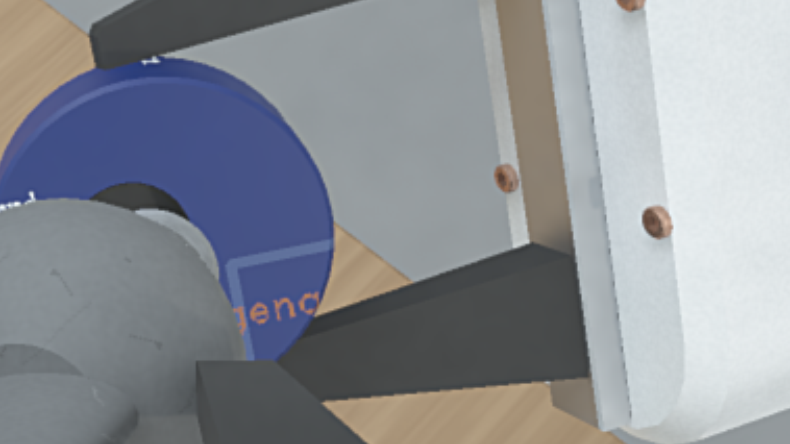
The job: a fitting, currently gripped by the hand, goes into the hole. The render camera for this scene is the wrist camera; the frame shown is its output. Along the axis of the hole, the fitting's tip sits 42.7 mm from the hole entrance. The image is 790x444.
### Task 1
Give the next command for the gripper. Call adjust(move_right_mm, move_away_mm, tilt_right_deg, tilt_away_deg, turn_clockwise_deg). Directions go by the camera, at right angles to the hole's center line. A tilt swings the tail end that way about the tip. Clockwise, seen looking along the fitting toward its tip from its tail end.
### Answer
adjust(-2.4, 9.6, 17, 5, 0)

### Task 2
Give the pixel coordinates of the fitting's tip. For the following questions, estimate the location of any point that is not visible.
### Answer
(157, 268)

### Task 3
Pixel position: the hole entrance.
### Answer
(131, 241)

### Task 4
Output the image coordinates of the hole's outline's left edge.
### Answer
(73, 253)

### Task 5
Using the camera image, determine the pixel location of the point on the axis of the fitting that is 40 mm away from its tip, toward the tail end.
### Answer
(50, 395)

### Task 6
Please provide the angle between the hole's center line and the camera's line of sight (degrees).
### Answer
17°

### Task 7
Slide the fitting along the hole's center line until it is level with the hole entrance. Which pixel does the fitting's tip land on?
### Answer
(134, 171)

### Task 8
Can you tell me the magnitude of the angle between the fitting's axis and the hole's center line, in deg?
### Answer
18°

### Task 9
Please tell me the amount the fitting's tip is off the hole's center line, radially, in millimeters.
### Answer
9.9 mm
